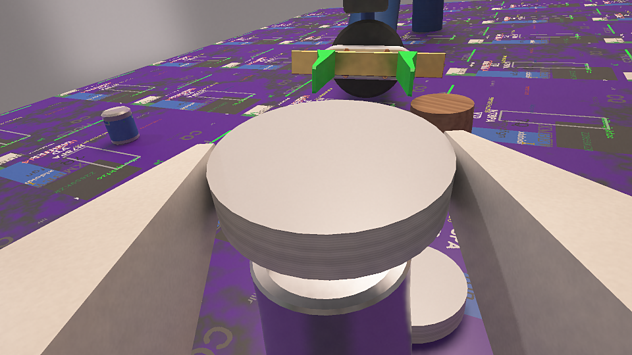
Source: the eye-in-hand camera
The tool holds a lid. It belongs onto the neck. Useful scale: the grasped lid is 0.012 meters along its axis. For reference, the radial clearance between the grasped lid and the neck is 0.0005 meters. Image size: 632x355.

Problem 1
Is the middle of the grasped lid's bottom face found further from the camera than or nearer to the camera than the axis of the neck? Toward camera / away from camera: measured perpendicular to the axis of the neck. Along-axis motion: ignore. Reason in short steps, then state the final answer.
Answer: Bottom at (330, 191), neck at (328, 247)
Gap along the axis ≈ 29.8 mm
Pushed straight on, it lands at (338, 279)
Its miss has a component of 32.0 px nearer to the camera
Scale that way ≈ 2.29 px/mm
Offset = 32.0 / 2.29 = 14.0 mm
Final answer: Nearer
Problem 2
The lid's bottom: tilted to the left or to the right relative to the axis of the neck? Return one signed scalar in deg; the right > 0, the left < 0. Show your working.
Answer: Bottom at (330, 191)
10 mm back along its center line: (328, 157)
If it were straight, that would be at (327, 156)
The difference has a component of 1.3 px to the right
At about 4.29 px/mm, that's 1.3 / 4.29 = 0.3 mm
Its top leans asin(0.3 / 10) = 2° that way, so its bottom points to the left
Final answer: -2
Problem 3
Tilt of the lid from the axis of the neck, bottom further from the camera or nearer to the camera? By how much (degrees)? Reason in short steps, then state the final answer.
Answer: If it were straight, the lid would be seen about 58° from end-on
It's seen about 52° from end-on
Its top leans 58 - 52 = 6° nearer to the camera, so its bottom points further from the camera
Final answer: 6° further
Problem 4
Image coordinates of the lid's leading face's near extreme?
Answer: (339, 280)
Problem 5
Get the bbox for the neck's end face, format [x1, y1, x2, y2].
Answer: [252, 204, 407, 309]
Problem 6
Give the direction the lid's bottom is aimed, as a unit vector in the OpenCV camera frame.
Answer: [0.07, 0.81, 0.58]
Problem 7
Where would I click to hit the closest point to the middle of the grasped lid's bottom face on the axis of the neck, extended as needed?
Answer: (320, 166)
